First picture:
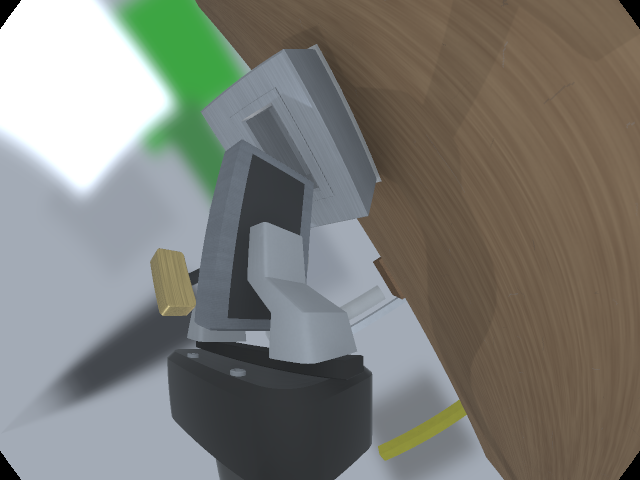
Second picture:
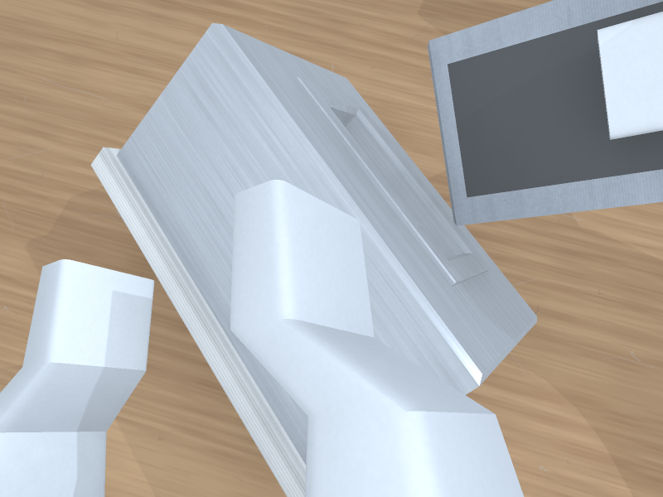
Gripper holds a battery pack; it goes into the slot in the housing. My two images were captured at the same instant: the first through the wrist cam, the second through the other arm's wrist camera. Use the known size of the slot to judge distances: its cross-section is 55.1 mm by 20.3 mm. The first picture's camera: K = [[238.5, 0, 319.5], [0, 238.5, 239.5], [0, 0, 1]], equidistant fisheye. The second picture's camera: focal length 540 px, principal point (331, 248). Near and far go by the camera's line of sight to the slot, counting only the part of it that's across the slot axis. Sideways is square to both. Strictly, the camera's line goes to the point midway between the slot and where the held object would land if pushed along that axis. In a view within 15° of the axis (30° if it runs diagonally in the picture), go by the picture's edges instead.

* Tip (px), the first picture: (272, 166)
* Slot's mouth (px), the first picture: (280, 154)
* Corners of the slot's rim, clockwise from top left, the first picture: (244, 122), (270, 106), (317, 188), (290, 197)
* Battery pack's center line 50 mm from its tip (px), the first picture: (258, 264)
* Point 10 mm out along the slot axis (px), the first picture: (273, 162)
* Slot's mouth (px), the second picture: (398, 176)
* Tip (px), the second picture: (448, 135)
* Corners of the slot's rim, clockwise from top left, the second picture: (326, 100), (359, 111), (468, 249), (446, 255)
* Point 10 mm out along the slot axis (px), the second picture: (424, 151)
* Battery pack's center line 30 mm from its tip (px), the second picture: (564, 110)
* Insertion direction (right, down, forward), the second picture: [-0.67, 0.61, 0.43]
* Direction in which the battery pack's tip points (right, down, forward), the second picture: [-0.83, 0.09, 0.55]
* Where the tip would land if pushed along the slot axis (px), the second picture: (403, 176)
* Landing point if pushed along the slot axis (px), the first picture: (286, 152)
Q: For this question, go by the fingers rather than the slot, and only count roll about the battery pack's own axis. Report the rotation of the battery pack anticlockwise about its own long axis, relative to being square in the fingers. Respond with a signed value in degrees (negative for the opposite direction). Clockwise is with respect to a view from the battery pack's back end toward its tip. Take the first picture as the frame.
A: +1.9
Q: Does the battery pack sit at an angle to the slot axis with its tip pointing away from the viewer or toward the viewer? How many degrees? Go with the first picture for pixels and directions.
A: Toward, 14.2°
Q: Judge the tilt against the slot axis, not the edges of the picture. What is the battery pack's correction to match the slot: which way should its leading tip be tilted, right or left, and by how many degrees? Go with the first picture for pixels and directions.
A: Right, 29.7 degrees
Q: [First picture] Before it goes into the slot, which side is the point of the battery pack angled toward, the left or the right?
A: It's angled toward the left.
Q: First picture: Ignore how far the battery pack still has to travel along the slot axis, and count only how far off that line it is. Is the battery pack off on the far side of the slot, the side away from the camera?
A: No
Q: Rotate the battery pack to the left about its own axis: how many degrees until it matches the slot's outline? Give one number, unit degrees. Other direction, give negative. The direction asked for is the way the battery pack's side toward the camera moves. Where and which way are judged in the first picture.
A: -5.0
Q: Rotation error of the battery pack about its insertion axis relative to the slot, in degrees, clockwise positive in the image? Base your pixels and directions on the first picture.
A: -5.0
